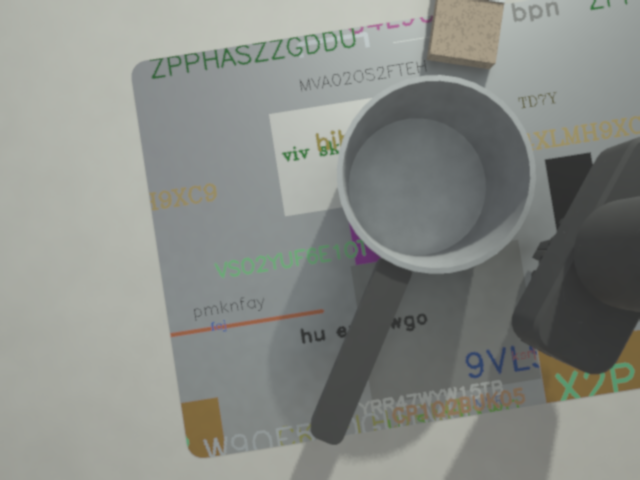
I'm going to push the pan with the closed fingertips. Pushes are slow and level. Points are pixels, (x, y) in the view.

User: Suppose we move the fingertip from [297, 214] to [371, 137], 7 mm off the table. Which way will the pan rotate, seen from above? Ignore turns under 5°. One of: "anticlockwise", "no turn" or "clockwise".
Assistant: clockwise
